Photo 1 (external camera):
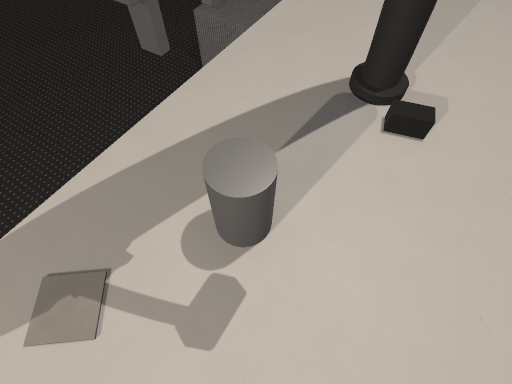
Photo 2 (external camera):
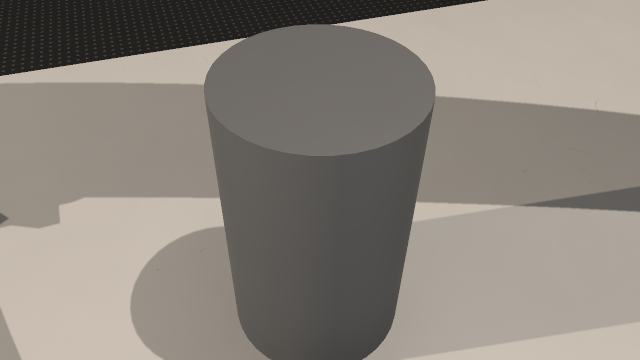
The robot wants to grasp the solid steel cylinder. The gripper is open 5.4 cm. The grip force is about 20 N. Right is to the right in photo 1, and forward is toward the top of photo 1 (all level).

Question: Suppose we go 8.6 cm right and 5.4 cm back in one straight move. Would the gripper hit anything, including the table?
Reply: No
